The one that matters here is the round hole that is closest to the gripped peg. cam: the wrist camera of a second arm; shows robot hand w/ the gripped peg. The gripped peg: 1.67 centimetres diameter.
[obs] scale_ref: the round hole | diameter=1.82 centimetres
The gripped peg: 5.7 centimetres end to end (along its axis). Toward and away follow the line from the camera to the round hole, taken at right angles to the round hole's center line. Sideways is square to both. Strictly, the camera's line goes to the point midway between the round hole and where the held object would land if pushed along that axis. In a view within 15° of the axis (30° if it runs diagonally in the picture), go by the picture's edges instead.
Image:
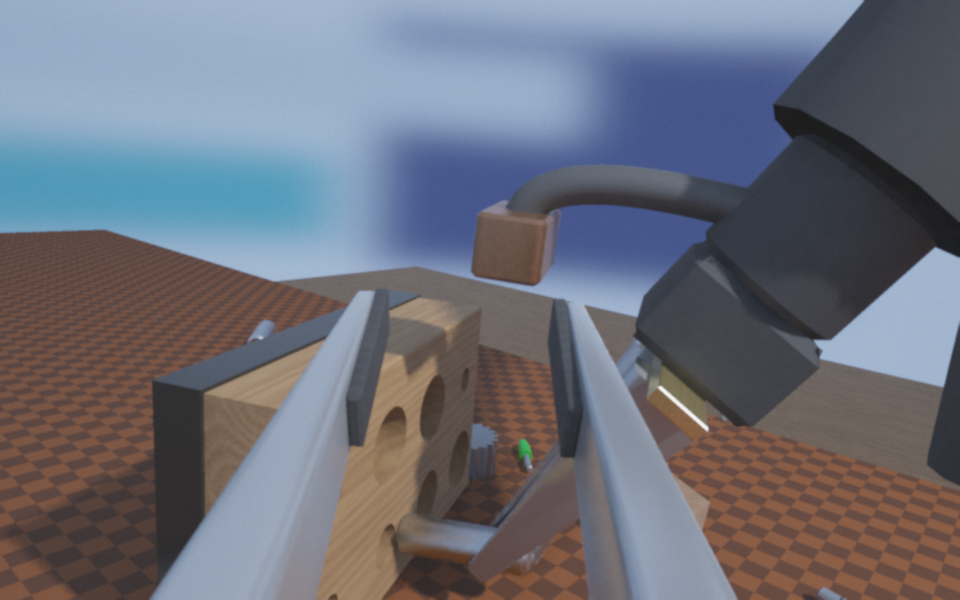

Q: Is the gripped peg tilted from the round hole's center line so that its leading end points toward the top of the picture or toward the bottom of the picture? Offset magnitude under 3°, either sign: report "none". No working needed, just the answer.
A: Down

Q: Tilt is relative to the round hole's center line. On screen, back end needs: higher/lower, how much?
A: Lower, 3.8°

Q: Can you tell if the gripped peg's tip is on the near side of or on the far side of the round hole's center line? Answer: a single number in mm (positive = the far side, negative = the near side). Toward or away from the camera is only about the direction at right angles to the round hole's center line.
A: 13
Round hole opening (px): [385, 546]
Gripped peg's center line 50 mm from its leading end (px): [513, 552]
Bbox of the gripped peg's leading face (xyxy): [395, 517, 407, 547]
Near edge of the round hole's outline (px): [377, 544]
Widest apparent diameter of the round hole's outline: 47 px
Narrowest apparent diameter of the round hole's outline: 15 px
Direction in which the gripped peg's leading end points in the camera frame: [-0.96, -0.07, 0.28]
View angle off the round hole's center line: 69.8°

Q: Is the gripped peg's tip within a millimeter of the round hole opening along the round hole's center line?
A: Yes
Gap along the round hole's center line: 1 mm
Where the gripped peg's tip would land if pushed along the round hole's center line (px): [400, 531]
